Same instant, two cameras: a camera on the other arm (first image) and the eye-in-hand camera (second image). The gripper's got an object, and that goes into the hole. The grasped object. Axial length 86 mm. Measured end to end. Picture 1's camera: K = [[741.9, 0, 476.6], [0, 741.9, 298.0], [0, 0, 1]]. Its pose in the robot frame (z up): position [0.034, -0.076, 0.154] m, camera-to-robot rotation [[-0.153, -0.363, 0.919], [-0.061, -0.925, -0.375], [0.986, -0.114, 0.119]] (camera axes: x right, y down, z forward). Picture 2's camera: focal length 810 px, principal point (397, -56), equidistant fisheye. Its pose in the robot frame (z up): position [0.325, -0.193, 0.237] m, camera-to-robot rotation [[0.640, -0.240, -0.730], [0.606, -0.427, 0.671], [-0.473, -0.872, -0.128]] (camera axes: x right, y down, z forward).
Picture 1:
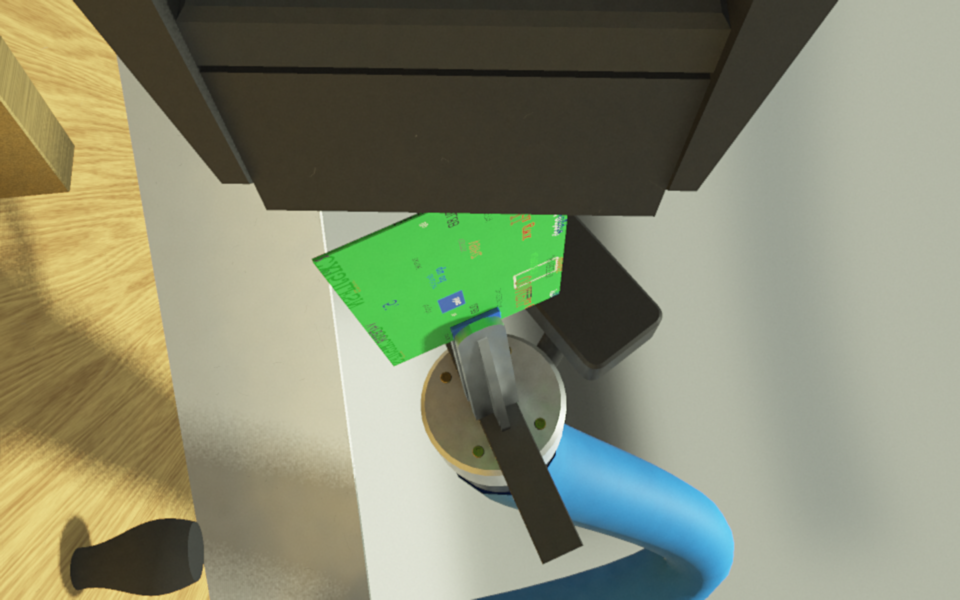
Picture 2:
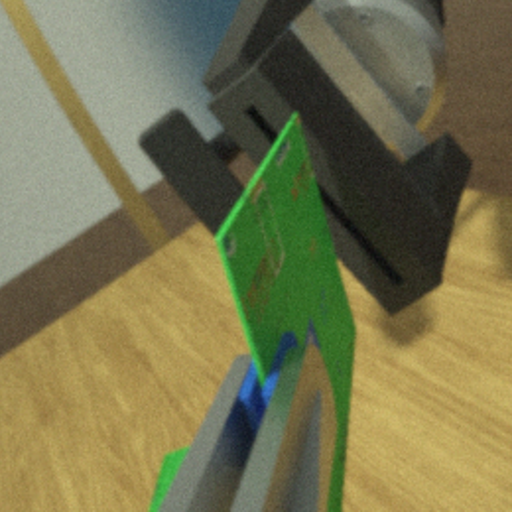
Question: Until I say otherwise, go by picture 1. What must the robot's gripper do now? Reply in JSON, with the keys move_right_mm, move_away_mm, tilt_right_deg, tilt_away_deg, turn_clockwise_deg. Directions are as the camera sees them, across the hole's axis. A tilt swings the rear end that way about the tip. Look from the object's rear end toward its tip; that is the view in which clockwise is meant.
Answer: {"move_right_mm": 3.5, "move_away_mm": 1.5, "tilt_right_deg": -4, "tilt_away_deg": -7, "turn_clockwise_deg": -25}
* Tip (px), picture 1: (444, 203)
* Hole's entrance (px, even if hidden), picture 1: (461, 177)
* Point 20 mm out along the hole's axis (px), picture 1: (463, 232)
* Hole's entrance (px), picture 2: (325, 200)
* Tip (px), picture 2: (325, 225)
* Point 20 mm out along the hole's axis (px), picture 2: (313, 237)
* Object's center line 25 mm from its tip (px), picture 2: (316, 264)
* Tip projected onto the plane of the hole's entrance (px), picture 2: (329, 214)
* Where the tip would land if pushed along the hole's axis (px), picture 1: (442, 185)
